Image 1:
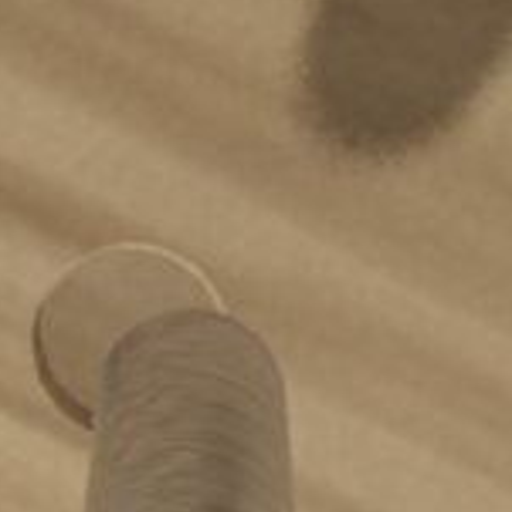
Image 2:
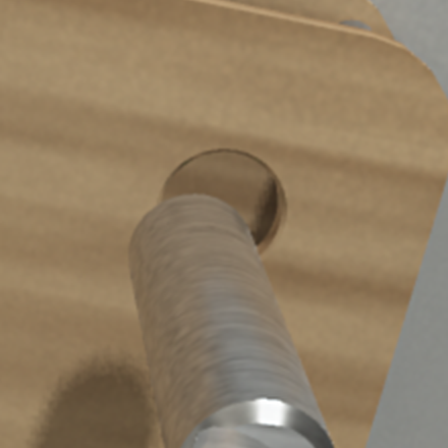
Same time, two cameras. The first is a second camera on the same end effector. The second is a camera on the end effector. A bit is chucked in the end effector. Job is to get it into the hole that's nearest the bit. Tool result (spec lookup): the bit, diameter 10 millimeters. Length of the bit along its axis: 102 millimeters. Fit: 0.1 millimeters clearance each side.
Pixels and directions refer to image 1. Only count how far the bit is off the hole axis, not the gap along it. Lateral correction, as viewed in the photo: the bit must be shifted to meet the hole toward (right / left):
Left

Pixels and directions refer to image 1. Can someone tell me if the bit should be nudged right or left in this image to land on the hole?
It should be nudged left.
